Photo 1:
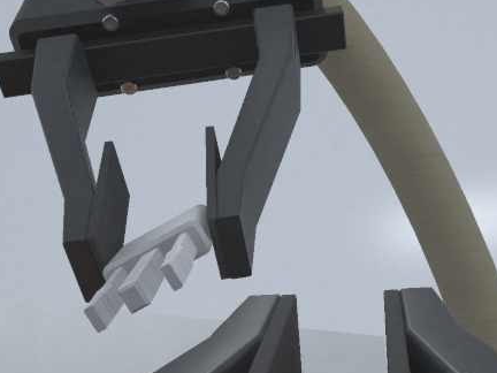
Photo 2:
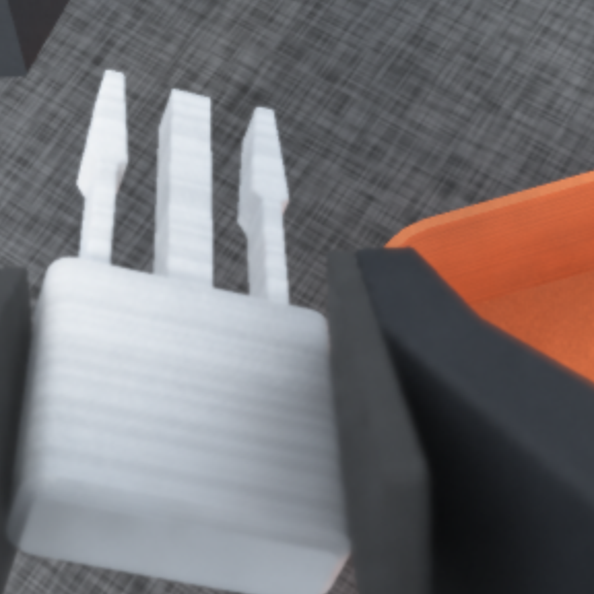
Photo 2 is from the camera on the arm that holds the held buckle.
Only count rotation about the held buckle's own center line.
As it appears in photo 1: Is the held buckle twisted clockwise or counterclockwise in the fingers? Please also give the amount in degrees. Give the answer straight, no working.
counterclockwise, 20.0 degrees
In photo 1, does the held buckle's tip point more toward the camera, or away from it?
toward
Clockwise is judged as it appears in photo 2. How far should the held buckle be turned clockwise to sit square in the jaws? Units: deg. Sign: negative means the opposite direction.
-20.0
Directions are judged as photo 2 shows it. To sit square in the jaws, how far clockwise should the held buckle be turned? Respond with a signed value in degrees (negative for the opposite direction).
-20.0
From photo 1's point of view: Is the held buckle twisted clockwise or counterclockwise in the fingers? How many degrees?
counterclockwise, 20.0 degrees
